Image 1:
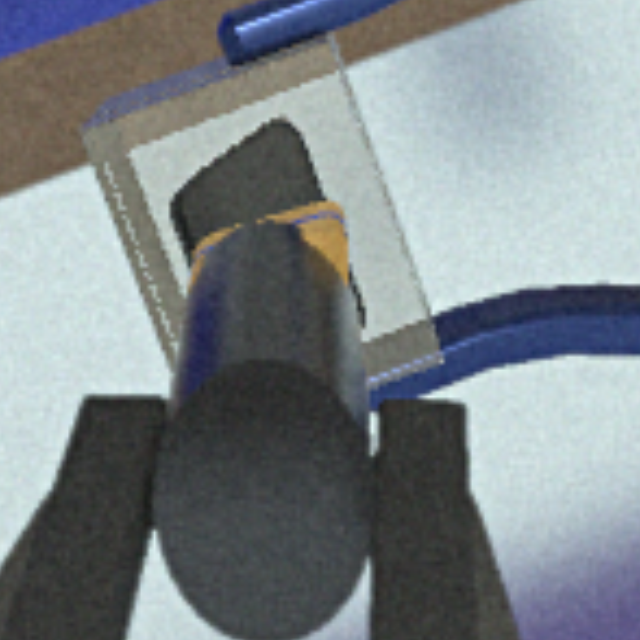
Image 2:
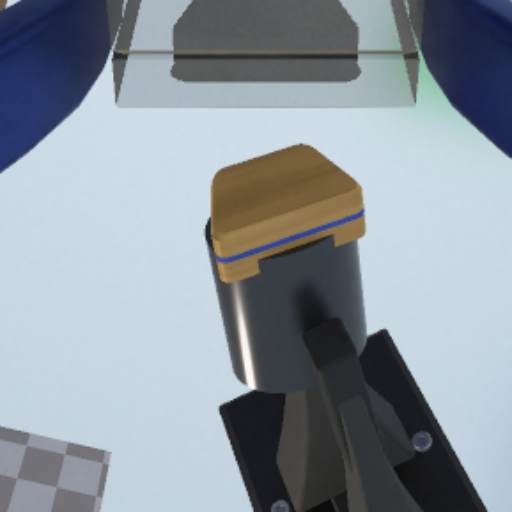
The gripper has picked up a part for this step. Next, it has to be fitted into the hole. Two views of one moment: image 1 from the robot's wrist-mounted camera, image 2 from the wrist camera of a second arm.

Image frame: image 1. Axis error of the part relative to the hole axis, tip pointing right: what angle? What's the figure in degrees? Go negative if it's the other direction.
-1
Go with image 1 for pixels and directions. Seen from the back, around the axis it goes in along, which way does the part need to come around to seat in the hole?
Counterclockwise
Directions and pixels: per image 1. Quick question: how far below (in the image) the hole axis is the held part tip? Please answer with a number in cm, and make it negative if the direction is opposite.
0.1
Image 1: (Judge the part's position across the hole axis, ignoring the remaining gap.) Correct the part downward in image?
No
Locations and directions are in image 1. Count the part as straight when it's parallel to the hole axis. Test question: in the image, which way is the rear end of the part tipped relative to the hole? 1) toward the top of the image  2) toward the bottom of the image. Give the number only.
2
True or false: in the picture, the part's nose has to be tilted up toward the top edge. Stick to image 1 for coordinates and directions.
False
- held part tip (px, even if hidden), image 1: (271, 313)
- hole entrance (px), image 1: (262, 249)
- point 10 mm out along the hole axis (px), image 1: (259, 269)
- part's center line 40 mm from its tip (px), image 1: (265, 505)
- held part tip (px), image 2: (274, 182)
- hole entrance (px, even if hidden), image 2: (265, 48)
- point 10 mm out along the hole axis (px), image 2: (265, 102)
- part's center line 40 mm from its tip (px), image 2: (299, 346)
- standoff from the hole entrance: 2.5 cm
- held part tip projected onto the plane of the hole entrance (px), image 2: (275, 53)
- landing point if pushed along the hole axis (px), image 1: (277, 256)
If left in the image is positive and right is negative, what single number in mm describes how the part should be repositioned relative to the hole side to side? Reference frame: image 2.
+1 mm
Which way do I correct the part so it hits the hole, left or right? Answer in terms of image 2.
left
